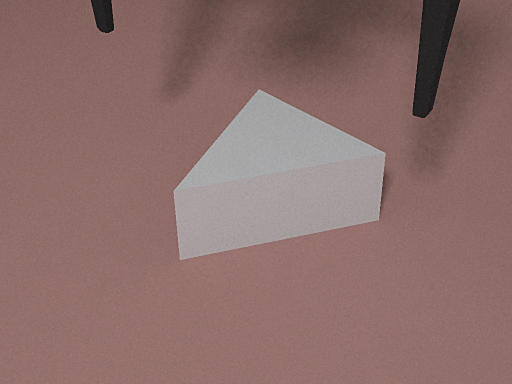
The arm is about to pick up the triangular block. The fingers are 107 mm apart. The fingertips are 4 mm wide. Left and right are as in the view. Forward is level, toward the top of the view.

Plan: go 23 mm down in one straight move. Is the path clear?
Yes
